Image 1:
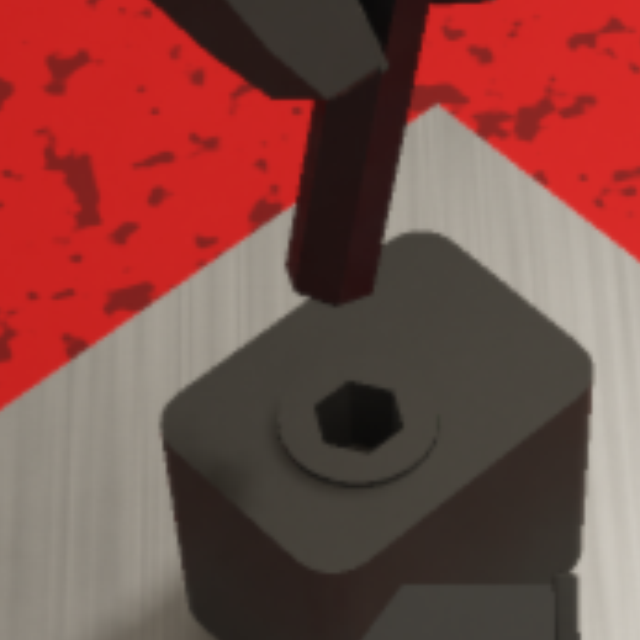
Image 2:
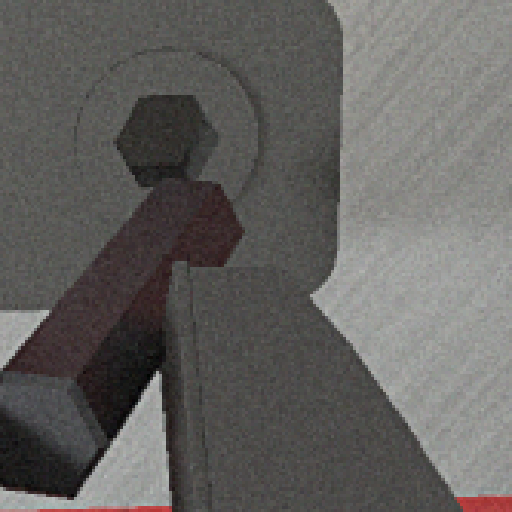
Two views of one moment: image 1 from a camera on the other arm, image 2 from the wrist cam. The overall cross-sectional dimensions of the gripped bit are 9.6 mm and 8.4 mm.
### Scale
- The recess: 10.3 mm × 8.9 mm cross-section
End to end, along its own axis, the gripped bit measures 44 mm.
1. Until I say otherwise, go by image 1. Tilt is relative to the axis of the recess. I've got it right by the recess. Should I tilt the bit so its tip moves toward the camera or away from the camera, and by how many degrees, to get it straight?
Tip away from the camera, 17°
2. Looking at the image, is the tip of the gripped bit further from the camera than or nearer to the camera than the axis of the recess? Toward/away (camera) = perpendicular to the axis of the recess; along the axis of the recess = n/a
Further
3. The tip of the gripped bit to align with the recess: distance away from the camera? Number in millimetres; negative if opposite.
-3.0
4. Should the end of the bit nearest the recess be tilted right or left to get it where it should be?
right
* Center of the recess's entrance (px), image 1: (358, 417)
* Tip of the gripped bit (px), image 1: (328, 284)
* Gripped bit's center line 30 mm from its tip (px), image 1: (376, 22)
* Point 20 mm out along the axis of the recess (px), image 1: (352, 298)
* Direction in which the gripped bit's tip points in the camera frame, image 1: [-0.19, 0.74, 0.64]
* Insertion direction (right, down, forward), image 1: [-0.01, 0.53, 0.85]
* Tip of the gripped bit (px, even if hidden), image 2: (190, 224)
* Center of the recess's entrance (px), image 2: (167, 141)
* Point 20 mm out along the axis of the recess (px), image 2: (193, 183)
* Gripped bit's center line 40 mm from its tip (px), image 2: (54, 411)
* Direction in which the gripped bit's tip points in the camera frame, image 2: [0.34, -0.36, 0.87]
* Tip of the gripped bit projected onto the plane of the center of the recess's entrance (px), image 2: (166, 181)
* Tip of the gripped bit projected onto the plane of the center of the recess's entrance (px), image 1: (335, 396)
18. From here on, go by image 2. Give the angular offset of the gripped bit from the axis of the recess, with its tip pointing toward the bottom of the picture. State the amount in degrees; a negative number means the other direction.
-6
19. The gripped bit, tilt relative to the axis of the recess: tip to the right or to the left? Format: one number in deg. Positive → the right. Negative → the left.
+20
